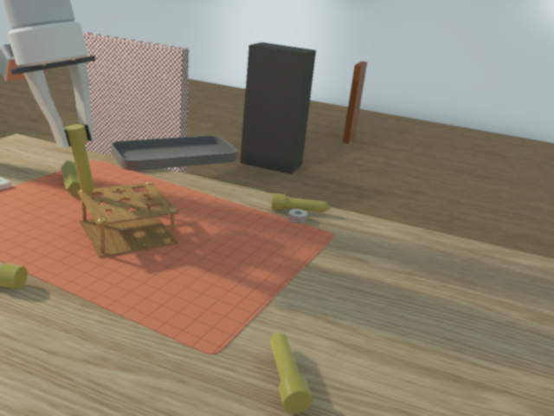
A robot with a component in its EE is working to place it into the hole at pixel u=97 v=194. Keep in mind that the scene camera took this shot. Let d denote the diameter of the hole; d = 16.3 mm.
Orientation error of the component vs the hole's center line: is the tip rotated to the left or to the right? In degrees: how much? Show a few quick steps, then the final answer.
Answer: Tip at (89, 195)
50 mm back along its center line: (80, 155)
If it were straight, that would be at (87, 156)
The difference has a component of 7.0 px to the left
At about 0.91 px/mm, that's 7.0 / 0.91 = 7.7 mm
Its upper end leans asin(7.7 / 50) = 9° that way, so its tip points to the right
Final answer: 9° right
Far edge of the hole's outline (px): (97, 191)
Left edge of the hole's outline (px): (90, 194)
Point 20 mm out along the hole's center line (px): (96, 179)
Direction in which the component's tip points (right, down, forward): [0.06, 0.91, 0.41]
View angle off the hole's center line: 67°
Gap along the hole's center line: 1.7 mm
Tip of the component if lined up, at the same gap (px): (97, 192)
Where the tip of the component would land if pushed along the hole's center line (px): (89, 196)
